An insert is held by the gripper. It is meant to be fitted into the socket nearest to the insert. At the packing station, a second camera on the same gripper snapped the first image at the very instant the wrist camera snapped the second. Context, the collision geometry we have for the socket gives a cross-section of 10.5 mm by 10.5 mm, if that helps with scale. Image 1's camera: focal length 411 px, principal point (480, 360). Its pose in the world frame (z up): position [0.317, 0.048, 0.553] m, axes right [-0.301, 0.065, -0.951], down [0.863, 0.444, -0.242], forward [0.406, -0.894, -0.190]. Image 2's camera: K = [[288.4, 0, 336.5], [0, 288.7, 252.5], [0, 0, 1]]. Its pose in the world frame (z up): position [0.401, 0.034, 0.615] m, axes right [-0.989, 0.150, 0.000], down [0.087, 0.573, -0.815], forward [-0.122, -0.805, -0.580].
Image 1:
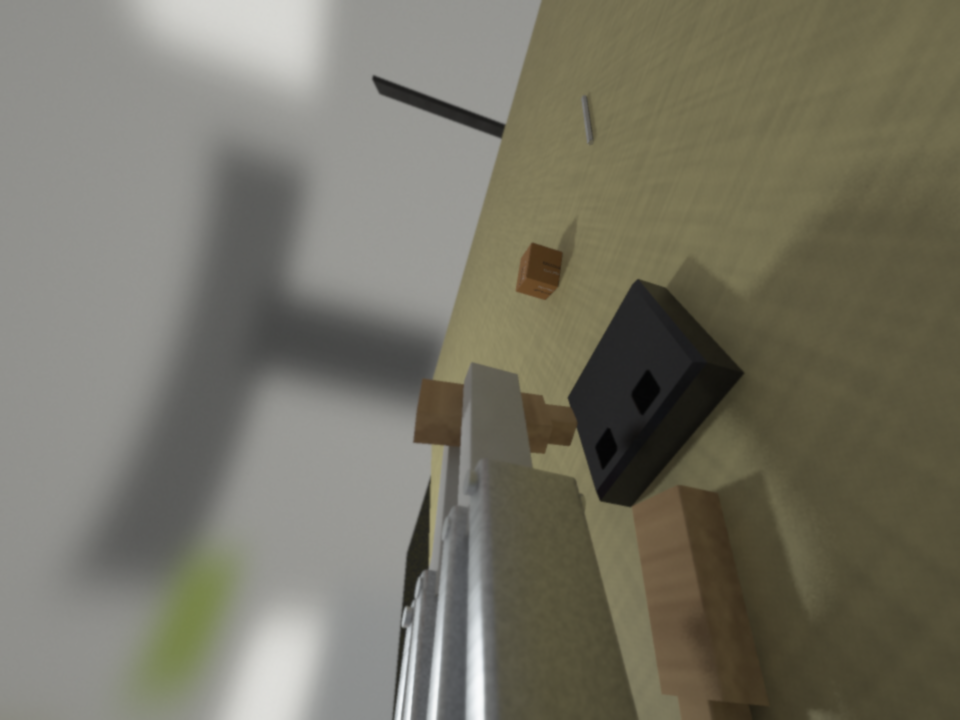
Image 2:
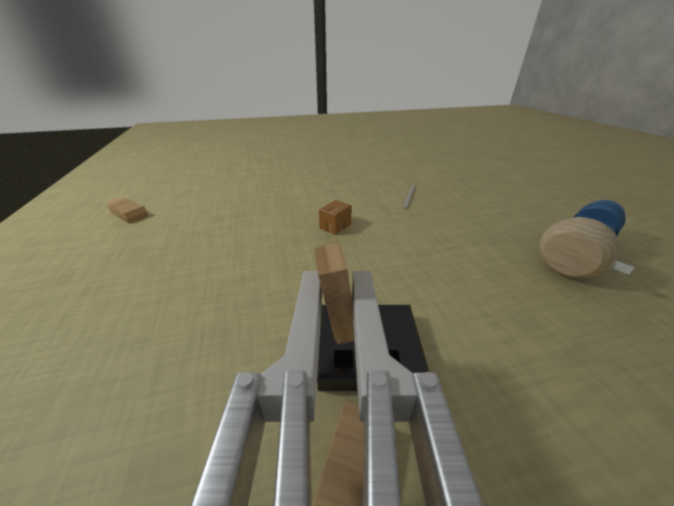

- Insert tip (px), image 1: (570, 426)
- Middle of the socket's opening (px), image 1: (605, 448)
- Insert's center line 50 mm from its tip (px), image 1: (419, 409)
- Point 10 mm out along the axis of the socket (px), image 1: (577, 441)
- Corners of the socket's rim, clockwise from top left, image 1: (608, 425), (618, 449), (602, 471), (594, 446)
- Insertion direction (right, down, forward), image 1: [0.95, 0.24, 0.19]
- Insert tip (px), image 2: (345, 335)
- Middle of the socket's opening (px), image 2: (343, 358)
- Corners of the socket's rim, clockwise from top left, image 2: (333, 349), (353, 349), (354, 367), (333, 367)
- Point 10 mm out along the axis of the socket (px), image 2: (343, 346)
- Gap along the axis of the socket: 12 mm
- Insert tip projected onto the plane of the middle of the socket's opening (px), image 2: (345, 349)
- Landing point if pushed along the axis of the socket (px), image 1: (602, 433)

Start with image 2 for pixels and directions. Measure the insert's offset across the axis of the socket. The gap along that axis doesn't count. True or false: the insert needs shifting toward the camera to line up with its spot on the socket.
True

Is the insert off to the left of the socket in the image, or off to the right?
It's off to the right.

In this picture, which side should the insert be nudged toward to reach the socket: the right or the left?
It should be nudged toward the left.

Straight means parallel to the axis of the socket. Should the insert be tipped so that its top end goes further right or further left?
right

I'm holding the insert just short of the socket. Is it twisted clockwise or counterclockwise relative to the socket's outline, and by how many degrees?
Counterclockwise, 8.2 degrees.

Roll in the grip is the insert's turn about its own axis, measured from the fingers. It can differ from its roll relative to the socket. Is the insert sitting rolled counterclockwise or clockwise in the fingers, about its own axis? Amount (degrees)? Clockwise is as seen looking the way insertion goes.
Counterclockwise, 8.2°

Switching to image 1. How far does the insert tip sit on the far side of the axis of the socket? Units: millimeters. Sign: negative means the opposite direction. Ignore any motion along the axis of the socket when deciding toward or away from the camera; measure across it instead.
4

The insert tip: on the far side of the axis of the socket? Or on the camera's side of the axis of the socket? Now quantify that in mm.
Far side, 4 mm

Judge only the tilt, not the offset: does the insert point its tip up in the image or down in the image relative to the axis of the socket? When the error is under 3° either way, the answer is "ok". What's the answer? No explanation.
Up

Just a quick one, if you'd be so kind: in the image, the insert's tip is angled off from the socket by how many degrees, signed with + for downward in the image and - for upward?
-6.3°
